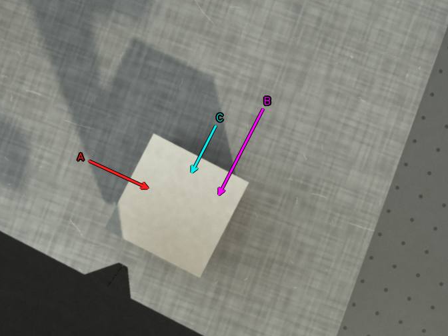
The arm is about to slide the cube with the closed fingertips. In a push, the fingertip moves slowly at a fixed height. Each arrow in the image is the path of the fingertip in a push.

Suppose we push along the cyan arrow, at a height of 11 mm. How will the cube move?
It slides along with almost no turn.
